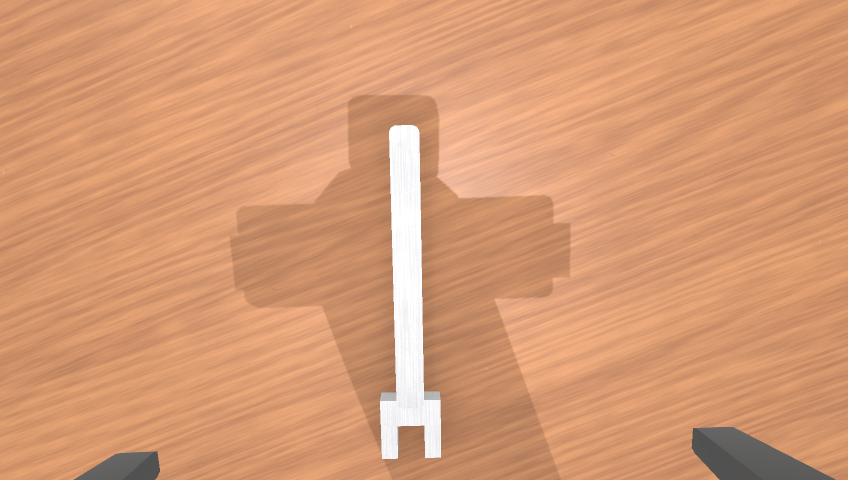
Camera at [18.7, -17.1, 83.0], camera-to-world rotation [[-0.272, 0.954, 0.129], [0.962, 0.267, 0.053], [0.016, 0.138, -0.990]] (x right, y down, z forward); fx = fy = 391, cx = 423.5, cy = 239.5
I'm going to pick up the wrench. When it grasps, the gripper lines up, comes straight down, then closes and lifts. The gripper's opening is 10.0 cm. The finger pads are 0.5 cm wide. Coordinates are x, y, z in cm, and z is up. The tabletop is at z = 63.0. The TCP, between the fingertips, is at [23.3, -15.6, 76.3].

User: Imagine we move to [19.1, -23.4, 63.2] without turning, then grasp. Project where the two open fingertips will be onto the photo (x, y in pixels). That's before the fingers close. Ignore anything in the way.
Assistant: [190, 163] and [393, 155]

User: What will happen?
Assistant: A finger hits the wrench on the way in.
